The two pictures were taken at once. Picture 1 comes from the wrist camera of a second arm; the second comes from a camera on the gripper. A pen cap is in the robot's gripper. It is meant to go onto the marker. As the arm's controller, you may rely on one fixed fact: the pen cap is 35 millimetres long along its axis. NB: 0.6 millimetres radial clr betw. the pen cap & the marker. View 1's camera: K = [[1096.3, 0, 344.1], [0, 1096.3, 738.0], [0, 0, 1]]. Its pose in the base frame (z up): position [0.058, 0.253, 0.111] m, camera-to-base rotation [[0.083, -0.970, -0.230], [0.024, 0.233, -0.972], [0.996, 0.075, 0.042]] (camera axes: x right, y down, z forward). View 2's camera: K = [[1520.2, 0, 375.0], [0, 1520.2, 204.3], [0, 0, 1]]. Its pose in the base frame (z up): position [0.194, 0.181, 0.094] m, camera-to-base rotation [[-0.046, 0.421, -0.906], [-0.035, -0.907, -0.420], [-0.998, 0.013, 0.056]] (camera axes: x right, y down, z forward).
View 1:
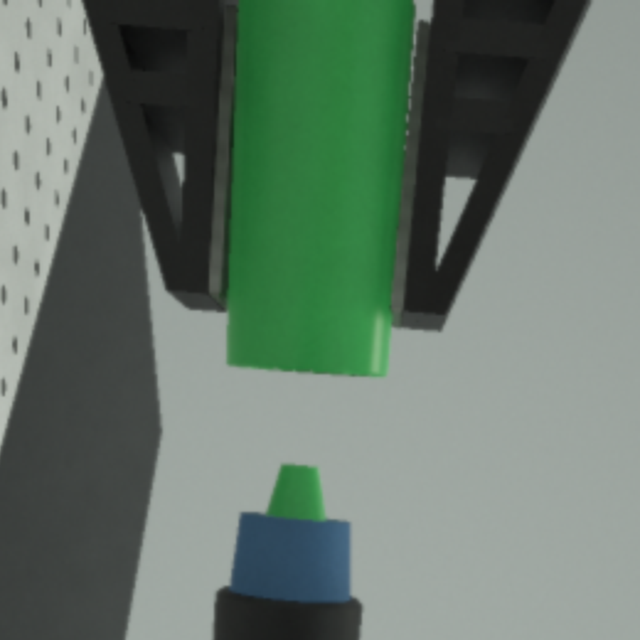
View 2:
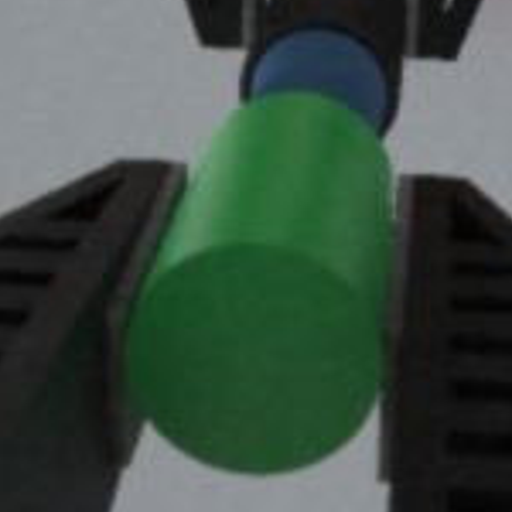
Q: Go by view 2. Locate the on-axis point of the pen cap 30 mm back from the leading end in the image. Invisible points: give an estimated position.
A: [262, 328]

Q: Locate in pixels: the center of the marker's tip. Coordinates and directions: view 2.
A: [306, 147]

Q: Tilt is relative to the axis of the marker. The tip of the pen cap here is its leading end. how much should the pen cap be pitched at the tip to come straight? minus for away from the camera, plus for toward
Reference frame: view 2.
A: +4°

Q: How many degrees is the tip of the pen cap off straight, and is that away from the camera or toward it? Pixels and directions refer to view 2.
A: 4°, away from the camera

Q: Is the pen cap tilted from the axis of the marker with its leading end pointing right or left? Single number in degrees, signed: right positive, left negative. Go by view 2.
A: 0

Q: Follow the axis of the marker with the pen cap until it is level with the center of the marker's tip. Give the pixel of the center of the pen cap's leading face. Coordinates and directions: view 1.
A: [299, 465]

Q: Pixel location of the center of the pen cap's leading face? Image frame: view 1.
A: [307, 372]

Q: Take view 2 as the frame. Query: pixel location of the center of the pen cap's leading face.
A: [295, 186]

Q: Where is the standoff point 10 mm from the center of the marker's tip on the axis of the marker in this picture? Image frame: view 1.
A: [307, 372]

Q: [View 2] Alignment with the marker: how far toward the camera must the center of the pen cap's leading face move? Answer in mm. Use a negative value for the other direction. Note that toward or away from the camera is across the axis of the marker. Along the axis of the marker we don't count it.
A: -0.4

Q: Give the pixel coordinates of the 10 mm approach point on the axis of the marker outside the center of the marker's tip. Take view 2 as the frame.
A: [295, 190]

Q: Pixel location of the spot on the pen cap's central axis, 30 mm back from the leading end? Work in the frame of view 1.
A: [324, 64]

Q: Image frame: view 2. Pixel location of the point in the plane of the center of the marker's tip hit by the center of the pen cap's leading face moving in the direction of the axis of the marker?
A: [306, 143]

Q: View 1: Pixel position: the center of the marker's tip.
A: [300, 465]

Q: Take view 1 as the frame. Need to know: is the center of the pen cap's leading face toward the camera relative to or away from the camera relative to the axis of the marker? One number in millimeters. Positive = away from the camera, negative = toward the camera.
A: -0.4
